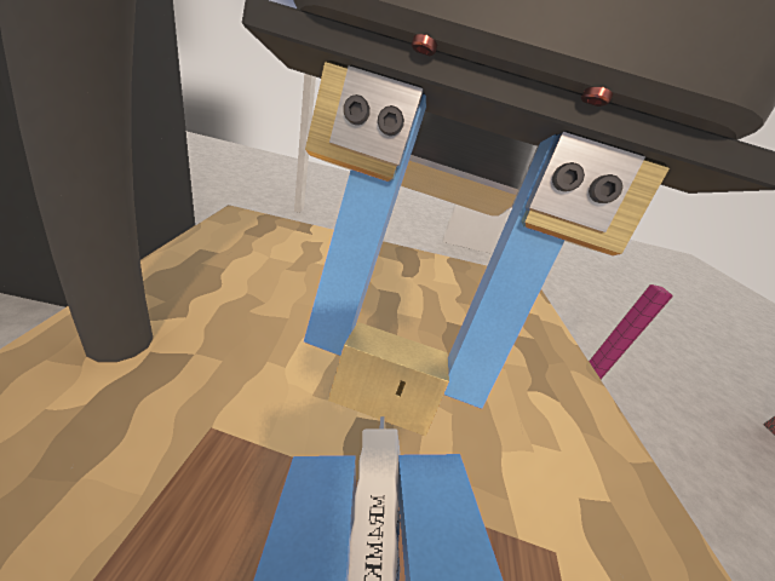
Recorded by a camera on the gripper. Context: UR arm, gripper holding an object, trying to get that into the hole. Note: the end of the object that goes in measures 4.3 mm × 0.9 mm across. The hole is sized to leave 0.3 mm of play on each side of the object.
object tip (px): [383, 422]
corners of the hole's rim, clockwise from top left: [400, 380], [405, 382], [400, 396], [395, 394]
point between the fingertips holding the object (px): [377, 472]
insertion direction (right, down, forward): [0.17, -0.28, 0.95]
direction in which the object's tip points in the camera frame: [0.06, -0.46, 0.89]
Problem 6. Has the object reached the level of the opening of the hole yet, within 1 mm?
no
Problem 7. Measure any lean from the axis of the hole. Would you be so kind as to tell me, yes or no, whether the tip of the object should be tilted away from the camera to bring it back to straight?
Yes
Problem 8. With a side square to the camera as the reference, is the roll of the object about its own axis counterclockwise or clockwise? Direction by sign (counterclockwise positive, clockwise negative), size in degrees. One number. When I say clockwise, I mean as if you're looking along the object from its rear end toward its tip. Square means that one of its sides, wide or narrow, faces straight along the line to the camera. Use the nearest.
8
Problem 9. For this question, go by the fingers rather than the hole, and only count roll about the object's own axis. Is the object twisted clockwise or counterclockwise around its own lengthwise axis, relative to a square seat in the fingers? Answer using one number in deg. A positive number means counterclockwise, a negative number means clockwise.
6
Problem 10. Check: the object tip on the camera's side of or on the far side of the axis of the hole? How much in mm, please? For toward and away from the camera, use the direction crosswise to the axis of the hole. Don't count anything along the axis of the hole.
camera's side, 0.5 mm
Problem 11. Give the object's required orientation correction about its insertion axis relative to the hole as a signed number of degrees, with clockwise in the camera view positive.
21°
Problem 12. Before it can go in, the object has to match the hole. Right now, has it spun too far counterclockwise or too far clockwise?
counterclockwise
